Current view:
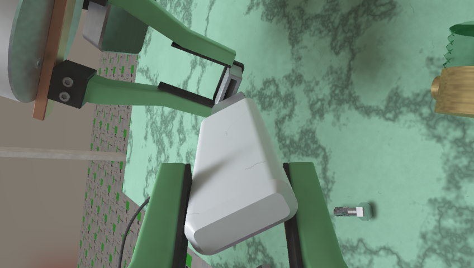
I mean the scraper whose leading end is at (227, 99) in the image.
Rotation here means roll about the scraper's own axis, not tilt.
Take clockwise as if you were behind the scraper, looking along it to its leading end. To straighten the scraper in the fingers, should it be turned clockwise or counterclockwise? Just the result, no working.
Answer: clockwise

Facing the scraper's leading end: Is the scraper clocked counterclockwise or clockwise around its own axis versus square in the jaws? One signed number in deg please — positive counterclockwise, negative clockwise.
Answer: -26.8

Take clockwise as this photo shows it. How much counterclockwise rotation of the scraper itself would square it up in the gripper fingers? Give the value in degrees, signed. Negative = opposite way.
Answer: -26.8

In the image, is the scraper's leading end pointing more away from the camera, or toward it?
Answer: away
